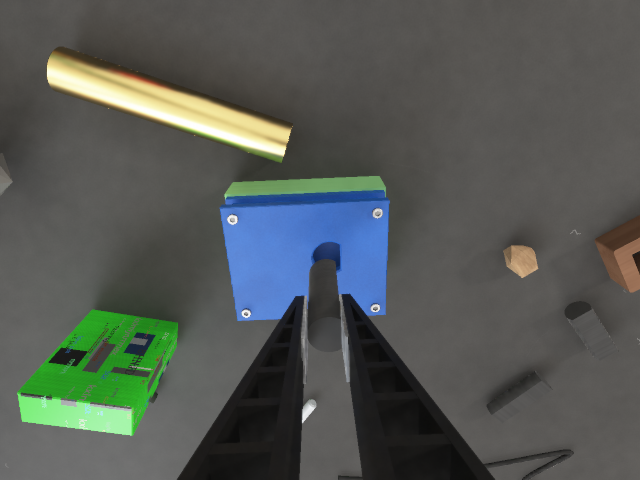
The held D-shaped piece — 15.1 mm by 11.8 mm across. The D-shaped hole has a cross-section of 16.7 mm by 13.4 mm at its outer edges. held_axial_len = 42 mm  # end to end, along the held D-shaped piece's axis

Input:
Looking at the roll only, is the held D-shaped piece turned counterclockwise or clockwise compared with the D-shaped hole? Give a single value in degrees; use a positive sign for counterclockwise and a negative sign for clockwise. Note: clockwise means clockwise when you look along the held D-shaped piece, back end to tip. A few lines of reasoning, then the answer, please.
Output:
Across its tip, its midline runs from (312,274) to (339,273)
Matched to the D-shaped hole, that would run from (312,274) to (339,273)
So it's rolled about 0°
Final answer: 0
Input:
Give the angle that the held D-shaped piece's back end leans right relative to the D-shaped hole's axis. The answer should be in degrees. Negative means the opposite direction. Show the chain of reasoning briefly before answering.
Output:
Tip at (326,274)
30 mm back along its center line: (327,314)
If it were straight, that would be at (328,314)
The difference has a component of 0.2 px left
At about 2.69 px/mm, that's 0.2 / 2.69 = 0.1 mm
Its back end leans asin(0.1 / 30) = 0° that way
Final answer: 0
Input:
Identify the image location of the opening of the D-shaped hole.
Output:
(329,258)
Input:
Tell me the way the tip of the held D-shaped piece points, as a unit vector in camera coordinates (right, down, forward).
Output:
[-0.01, -0.42, 0.91]
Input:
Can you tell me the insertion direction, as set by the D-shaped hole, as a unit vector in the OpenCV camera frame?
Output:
[-0.01, -0.42, 0.91]
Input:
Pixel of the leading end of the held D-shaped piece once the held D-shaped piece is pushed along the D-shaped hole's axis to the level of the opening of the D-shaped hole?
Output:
(325,256)
